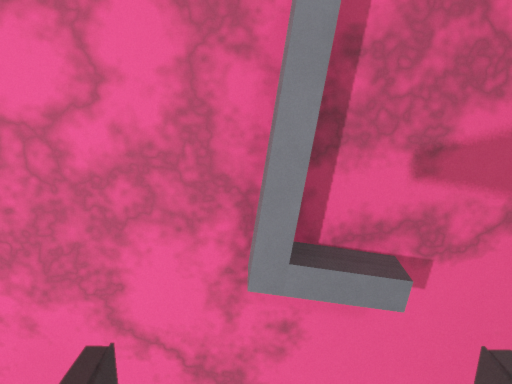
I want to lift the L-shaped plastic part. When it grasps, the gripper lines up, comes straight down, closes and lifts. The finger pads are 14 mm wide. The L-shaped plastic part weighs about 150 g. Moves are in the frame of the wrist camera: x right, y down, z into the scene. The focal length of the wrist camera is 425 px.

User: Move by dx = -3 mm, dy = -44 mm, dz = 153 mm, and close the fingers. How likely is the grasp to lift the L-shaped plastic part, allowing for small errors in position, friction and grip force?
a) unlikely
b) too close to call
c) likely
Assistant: c
